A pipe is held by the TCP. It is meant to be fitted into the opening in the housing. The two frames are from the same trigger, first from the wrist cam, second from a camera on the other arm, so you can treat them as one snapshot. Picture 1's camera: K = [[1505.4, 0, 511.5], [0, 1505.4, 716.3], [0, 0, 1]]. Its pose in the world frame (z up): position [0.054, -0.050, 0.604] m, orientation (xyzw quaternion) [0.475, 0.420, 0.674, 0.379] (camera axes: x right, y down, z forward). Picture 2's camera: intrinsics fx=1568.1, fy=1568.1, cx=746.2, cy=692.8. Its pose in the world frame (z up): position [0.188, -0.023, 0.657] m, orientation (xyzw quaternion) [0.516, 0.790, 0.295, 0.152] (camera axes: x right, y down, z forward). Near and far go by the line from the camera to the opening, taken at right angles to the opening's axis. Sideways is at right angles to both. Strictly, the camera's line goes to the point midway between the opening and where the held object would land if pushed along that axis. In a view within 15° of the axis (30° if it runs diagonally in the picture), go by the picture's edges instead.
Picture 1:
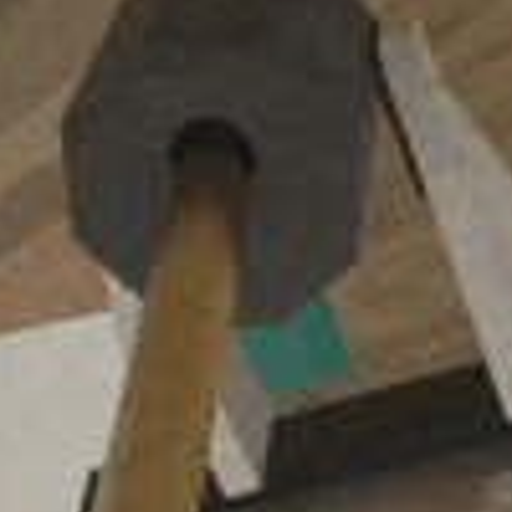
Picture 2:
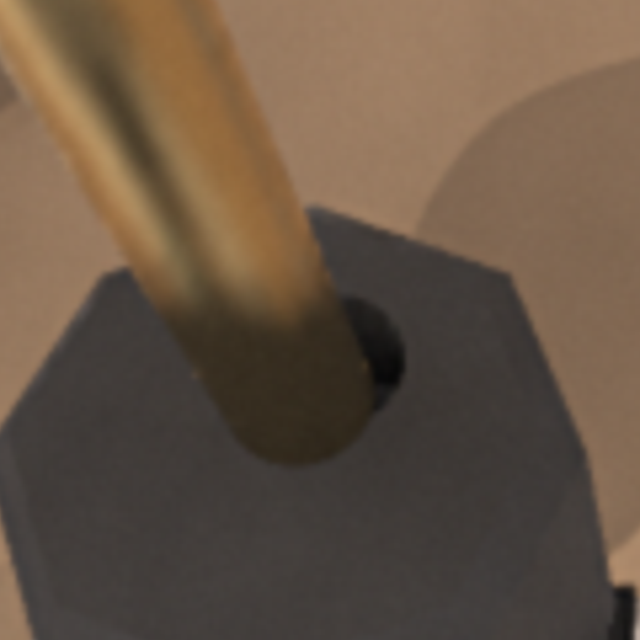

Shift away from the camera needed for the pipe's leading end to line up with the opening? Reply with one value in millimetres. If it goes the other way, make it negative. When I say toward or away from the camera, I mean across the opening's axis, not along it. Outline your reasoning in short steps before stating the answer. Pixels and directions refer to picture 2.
Picture 2: leading end at (300, 399), opening at (325, 362)
Picture 1: leading end at (213, 185), opening at (212, 158)
Let g be the gap along the axis, d the offset away from picture 2's camera, and s the offset to the right in picture 2
s ≈ -2.3 mm
In picture 2 it looks -1.4 mm out along the axis: 0.58 g + 0.81 d + 0.02 s = -1.4
In picture 1 it looks 2.8 mm out along the axis: 0.44 g - 0.33 d - 0.84 s = 2.8
Solving: g = 0.5 mm, d = -2.0 mm
Answer: +2.0
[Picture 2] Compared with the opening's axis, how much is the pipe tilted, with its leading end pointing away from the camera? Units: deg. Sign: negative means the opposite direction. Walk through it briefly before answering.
Leading end at (300, 399)
20 mm back along its center line: (195, 195)
If it were straight, that would be at (190, 178)
The difference has a component of 16.7 px closer to the camera
At about 16.72 px/mm, that's 16.7 / 16.72 = 1.0 mm
Its back end leans asin(1.0 / 20) = 3° that way, so its leading end points farther from the camera
Answer: +3
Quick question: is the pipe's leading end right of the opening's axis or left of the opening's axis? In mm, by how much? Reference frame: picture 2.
2.3 mm left
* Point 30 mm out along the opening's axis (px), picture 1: (171, 287)
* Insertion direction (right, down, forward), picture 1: [-0.01, -0.70, 0.72]
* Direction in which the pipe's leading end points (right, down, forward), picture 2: [-0.02, 0.31, 0.95]
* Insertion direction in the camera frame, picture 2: [0.00, 0.36, 0.93]
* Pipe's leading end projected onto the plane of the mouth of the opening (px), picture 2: (301, 402)
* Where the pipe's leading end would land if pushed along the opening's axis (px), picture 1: (214, 184)
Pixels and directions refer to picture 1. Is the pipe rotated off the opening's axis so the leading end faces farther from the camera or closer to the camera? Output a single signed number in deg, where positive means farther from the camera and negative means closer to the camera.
-1
